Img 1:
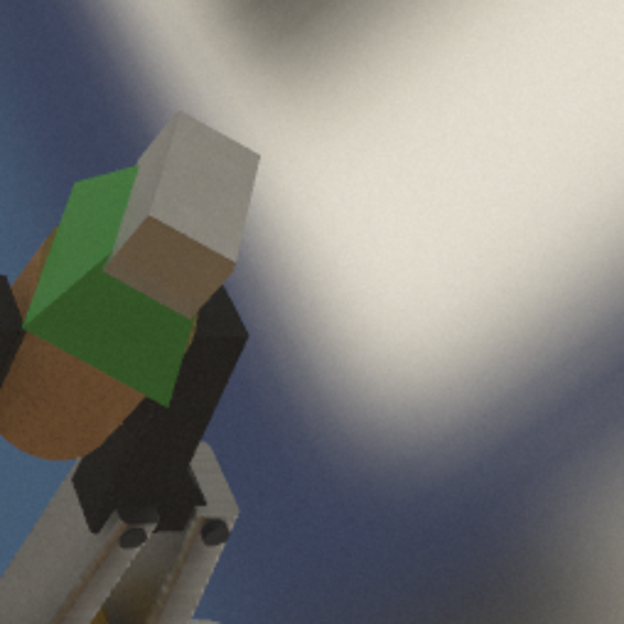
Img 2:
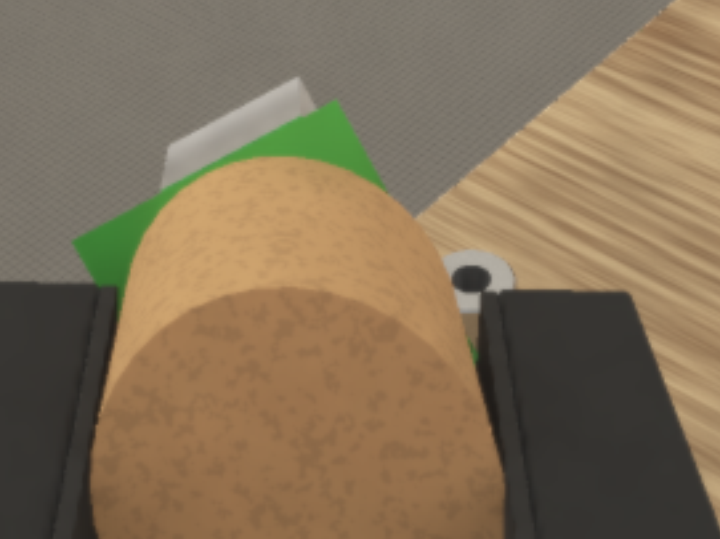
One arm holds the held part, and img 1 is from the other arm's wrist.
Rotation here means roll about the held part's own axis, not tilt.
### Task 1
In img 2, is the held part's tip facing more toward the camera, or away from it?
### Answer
Away

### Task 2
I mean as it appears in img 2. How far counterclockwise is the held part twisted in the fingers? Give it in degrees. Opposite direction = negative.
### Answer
29.3
